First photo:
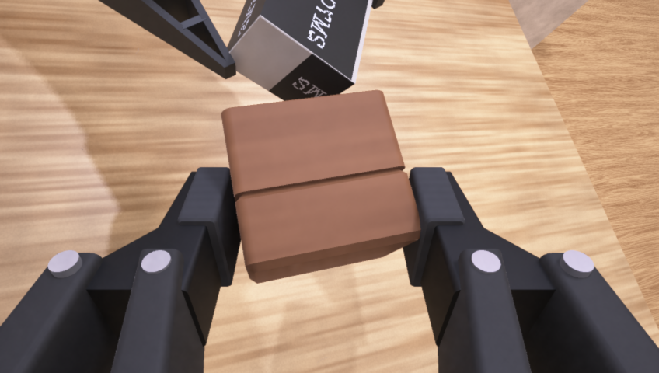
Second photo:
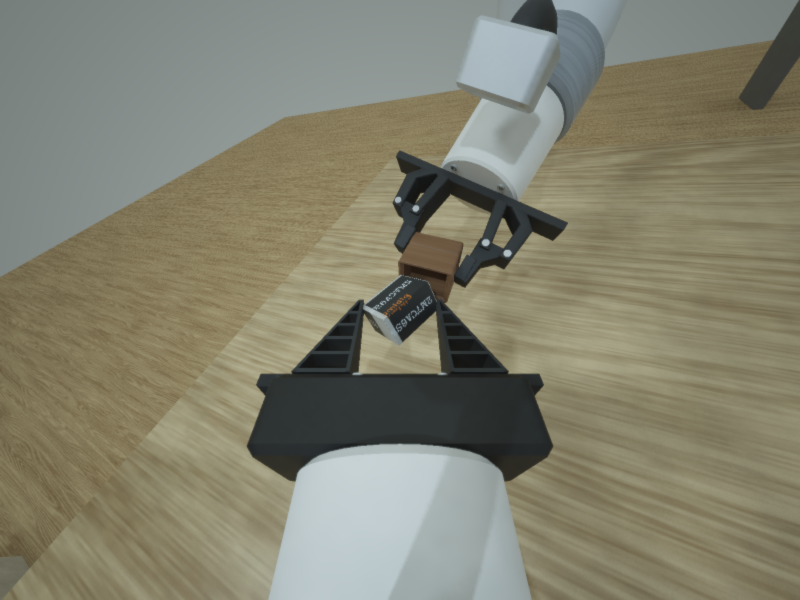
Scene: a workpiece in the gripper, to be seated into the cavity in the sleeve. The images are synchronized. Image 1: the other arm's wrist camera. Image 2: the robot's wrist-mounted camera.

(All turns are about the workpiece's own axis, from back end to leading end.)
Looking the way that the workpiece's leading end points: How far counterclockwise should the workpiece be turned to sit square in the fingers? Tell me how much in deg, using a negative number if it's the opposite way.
-35
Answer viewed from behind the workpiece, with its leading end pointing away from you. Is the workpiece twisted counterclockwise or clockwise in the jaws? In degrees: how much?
Counterclockwise, 35 degrees
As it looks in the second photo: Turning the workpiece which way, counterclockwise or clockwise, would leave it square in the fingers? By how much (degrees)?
Clockwise, 35 degrees
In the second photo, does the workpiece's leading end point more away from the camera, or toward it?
Away
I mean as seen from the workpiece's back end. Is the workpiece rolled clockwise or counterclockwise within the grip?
Counterclockwise
